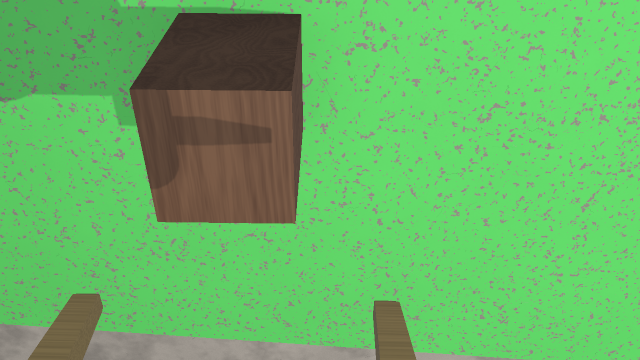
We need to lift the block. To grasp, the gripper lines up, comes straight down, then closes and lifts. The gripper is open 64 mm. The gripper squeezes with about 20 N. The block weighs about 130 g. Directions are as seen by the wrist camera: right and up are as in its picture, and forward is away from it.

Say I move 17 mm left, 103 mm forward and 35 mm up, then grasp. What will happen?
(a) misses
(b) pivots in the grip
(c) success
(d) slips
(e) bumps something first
c

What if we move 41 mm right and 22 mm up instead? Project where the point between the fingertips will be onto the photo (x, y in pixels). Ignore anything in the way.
[411, 208]

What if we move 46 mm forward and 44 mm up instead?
[258, 133]

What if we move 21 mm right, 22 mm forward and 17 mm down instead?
[325, 346]
